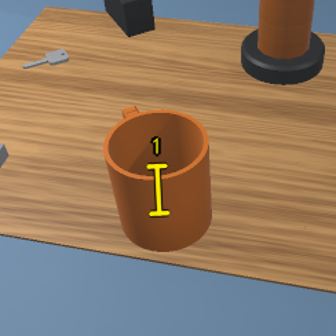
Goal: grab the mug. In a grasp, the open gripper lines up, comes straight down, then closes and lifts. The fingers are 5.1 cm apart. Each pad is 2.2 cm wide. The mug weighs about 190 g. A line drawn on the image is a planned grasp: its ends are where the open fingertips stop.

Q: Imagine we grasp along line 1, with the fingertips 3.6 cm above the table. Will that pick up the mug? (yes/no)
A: no
